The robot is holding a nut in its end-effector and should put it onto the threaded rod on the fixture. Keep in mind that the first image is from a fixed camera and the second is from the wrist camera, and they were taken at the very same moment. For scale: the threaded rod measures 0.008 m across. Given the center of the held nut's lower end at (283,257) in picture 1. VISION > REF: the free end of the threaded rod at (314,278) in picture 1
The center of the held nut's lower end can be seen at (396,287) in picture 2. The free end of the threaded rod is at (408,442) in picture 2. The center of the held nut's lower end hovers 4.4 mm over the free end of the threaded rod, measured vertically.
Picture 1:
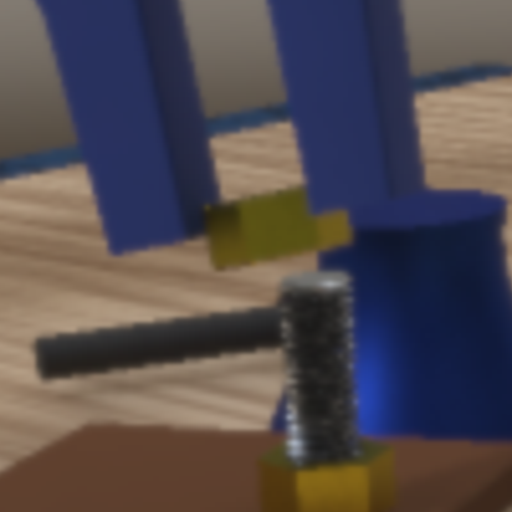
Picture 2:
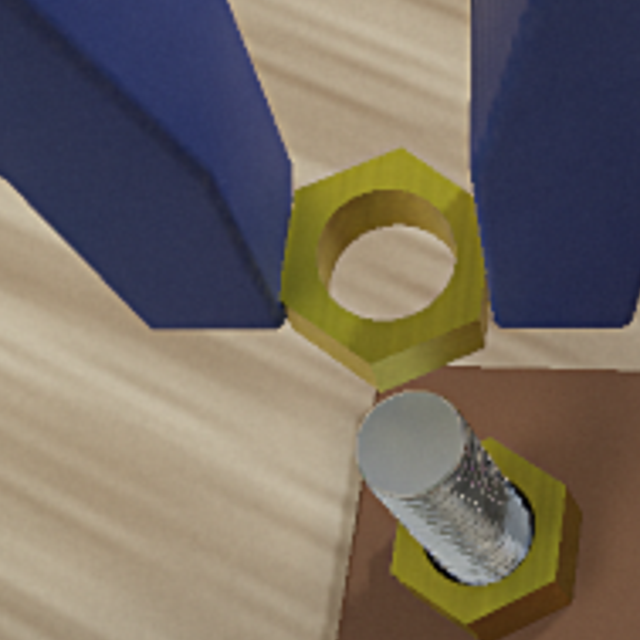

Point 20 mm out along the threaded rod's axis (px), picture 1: (302,93)
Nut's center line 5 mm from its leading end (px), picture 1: (273,209)
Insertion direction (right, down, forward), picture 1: [0.05, 0.99, 0.14]
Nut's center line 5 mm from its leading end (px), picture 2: (389,263)
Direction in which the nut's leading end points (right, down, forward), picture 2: [-0.02, 0.31, 0.95]
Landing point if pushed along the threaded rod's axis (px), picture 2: (414,314)
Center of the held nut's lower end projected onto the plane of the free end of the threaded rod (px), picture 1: (285,298)
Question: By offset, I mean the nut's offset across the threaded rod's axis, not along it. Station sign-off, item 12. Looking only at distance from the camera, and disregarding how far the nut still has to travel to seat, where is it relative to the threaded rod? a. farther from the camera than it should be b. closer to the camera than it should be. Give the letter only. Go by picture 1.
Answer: b
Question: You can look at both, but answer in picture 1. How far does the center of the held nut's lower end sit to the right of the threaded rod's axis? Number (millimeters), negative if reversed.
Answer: -3.1
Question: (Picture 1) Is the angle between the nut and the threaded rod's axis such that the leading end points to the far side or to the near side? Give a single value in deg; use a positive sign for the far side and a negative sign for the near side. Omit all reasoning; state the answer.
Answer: -10
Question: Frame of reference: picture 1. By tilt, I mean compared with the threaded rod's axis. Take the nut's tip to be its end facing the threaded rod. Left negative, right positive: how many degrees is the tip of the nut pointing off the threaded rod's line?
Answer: 8°
